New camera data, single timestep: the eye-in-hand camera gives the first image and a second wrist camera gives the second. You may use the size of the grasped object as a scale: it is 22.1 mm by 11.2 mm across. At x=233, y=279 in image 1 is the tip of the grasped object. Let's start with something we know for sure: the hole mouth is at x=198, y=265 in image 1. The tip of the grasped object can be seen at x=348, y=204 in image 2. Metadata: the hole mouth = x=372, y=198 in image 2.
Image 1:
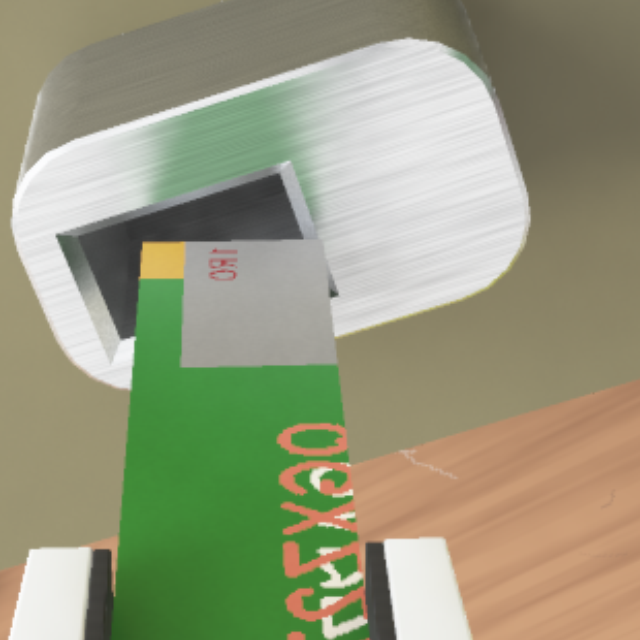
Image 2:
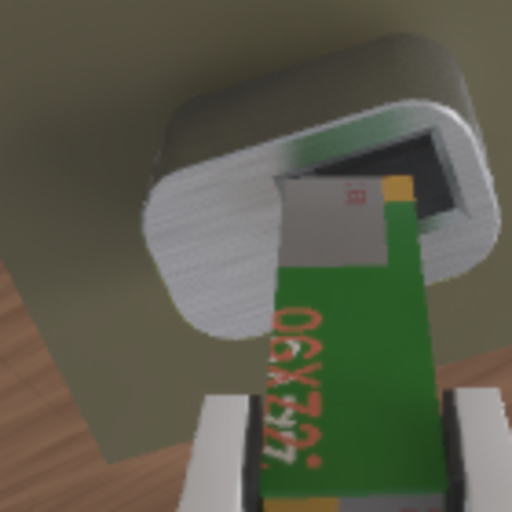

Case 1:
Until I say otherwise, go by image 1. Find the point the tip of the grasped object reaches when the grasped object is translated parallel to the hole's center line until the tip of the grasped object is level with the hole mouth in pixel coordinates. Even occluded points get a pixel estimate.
x=233, y=268
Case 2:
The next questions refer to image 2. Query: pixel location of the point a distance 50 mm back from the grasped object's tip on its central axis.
x=351, y=369
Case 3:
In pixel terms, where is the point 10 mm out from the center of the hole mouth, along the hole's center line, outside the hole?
x=374, y=225
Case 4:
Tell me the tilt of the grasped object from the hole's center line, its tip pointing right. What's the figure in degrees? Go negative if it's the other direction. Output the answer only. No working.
0
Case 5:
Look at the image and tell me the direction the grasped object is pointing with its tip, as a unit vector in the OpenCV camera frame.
[-0.05, -0.40, 0.92]
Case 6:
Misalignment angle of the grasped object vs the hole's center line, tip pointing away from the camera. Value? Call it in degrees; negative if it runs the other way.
0
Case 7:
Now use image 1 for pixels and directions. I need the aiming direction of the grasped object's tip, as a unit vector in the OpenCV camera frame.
[-0.05, -0.40, 0.92]
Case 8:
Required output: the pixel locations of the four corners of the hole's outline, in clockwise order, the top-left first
x=76, y=243, x=280, y=179, x=319, y=287, x=120, y=348
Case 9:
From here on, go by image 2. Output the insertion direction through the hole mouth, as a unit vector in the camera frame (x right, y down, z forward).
[-0.05, -0.40, 0.92]
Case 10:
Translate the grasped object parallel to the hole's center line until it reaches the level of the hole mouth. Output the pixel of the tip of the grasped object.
x=348, y=196
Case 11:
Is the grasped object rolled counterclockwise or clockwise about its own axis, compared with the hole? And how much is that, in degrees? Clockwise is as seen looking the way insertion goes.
Clockwise, 18°
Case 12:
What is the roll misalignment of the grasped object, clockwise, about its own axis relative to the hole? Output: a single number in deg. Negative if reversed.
18
